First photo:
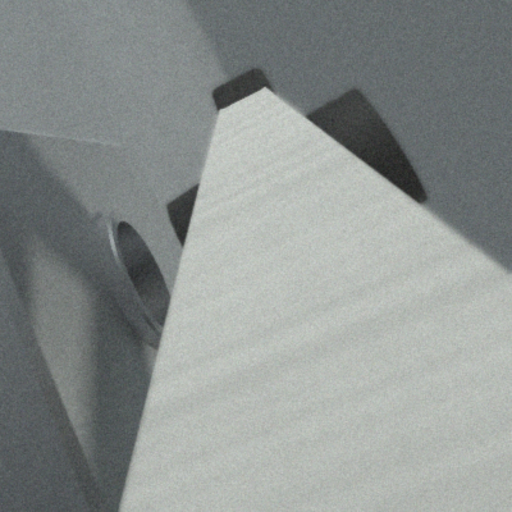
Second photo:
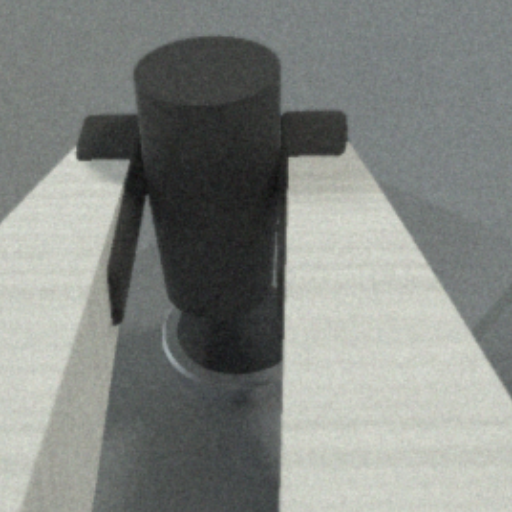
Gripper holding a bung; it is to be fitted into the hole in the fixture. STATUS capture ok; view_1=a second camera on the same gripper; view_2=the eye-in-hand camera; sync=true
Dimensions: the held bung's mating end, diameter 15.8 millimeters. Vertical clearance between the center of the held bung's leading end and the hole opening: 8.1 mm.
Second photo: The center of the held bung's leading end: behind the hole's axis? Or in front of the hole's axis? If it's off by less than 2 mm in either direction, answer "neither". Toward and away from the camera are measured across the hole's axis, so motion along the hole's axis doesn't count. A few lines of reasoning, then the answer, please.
The second photo: tip at [219, 283], hole at [241, 325]
The first photo: tip at [190, 246], hole at [146, 273]
Let g be the gap along the axis, d the offset away from the second photo's camera, and s the offset to the right in the second photo
s ≈ -2.4 mm
In the second photo it looks 5.0 mm out along the axis: 0.73 g + 0.68 d + 0.01 s = 5.0
In the first photo it looks 7.1 mm out along the axis: 0.96 g + 0.2 d + 0.19 s = 7.1
Solving: g = 8.2 mm, d = -1.4 mm
Answer: neither

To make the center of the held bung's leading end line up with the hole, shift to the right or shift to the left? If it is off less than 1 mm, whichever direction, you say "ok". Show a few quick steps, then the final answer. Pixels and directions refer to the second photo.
Tip at [219, 283], hole at [241, 325]
Gap along the axis ≈ 8.1 mm
Pushed straight in, it lands at [222, 334]
Its miss has a component of 18.9 px to the left
Scale that way ≈ 7.97 px/mm
Offset = 18.9 / 7.97 = 2.4 mm
Answer: right

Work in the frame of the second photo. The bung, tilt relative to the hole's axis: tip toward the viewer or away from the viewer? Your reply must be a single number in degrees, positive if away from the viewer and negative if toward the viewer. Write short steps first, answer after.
If it were straight, the bung would be seen about 49° from end-on
It's seen about 53° from end-on
Its rear end leans 53 - 49 = 4° away from the viewer, so its tip points toward the viewer
Answer: -4
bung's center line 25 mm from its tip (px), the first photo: [358, 158]
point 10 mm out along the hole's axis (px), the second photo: [237, 262]
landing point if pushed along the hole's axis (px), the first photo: [139, 270]

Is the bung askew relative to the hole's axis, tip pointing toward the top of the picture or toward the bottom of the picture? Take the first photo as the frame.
down

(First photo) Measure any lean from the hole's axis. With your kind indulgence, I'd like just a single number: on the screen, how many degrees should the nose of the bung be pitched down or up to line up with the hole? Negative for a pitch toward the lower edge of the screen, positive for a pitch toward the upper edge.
+2°
